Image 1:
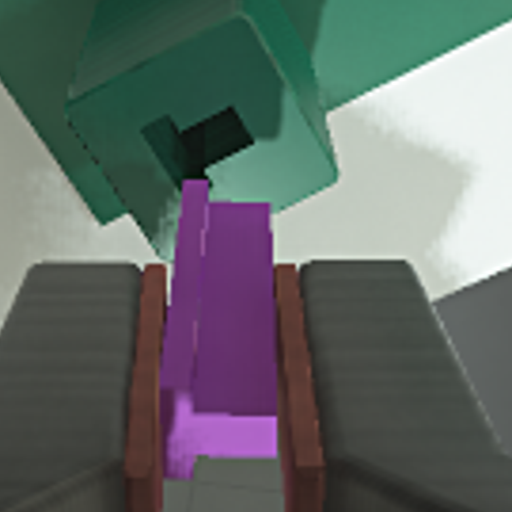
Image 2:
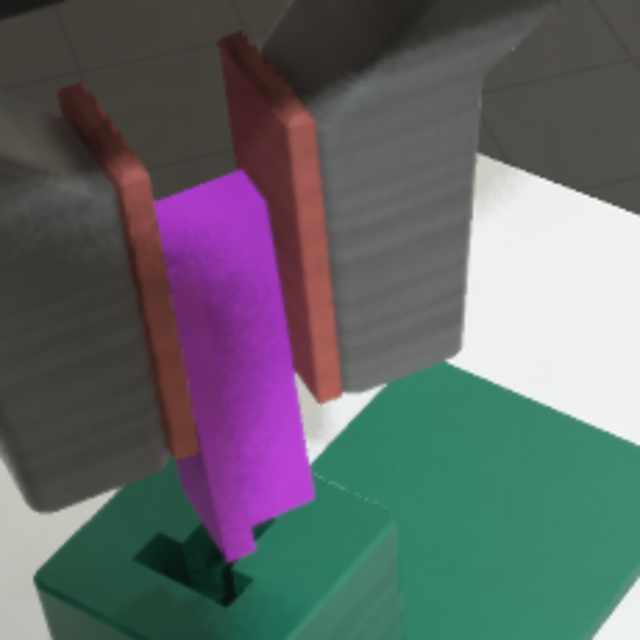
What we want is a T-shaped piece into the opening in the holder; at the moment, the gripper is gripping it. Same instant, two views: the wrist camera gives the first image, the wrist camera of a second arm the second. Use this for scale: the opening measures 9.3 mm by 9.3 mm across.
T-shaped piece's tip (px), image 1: (227, 218)
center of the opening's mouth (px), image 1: (202, 145)
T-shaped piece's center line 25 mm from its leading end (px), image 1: (219, 401)
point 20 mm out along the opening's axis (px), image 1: (201, 254)
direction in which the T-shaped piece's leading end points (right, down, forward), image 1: [0.06, -0.42, 0.90]
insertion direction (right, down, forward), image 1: [0.02, -0.40, 0.92]
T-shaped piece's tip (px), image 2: (255, 504)
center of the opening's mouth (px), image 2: (216, 544)
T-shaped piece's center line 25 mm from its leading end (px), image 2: (203, 250)
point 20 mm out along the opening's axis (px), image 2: (181, 355)
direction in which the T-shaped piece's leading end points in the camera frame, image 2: [0.03, 0.60, 0.80]
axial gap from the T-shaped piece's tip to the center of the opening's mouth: 7.3 mm
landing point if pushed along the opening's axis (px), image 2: (265, 567)
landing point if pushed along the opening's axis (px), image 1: (226, 181)
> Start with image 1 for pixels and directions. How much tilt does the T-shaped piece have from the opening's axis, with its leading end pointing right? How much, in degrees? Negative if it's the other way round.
2
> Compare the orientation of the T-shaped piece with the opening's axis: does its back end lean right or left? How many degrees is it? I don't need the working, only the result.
left, 2°
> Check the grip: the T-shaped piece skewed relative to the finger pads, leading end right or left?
right
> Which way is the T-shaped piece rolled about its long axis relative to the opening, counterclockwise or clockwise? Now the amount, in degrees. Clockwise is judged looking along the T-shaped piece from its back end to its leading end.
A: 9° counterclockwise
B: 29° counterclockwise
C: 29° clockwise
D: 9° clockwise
C
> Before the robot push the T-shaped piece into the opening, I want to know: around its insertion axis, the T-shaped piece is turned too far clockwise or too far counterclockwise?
Too far clockwise
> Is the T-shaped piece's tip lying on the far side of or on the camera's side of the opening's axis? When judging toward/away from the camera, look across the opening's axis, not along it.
far side
